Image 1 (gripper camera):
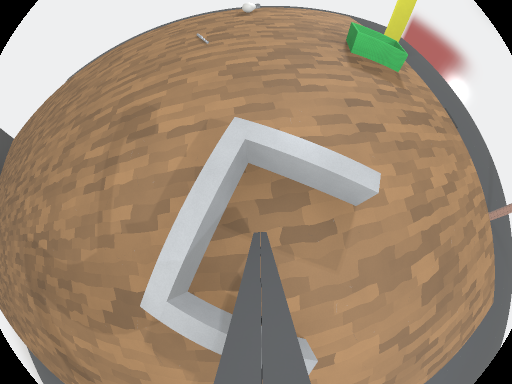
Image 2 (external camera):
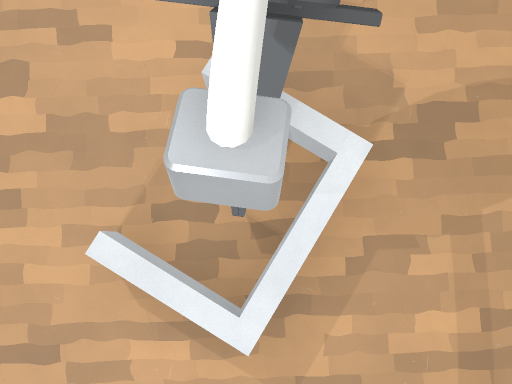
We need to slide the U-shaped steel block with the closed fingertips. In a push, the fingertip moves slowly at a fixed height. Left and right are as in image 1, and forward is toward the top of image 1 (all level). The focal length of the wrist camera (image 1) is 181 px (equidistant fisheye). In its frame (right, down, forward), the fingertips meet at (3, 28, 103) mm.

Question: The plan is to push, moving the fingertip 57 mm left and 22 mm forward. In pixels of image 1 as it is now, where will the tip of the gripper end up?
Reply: (174, 203)

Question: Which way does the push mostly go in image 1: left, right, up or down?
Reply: left

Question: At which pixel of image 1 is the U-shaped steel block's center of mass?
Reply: (244, 237)

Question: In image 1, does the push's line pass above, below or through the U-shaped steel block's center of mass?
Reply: Through it

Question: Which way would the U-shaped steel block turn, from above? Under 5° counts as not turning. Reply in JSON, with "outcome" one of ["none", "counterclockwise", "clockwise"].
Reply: {"outcome": "none"}

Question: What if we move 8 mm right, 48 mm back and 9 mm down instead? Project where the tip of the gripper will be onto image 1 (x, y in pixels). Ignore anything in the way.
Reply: (273, 313)

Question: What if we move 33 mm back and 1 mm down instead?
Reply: (260, 295)
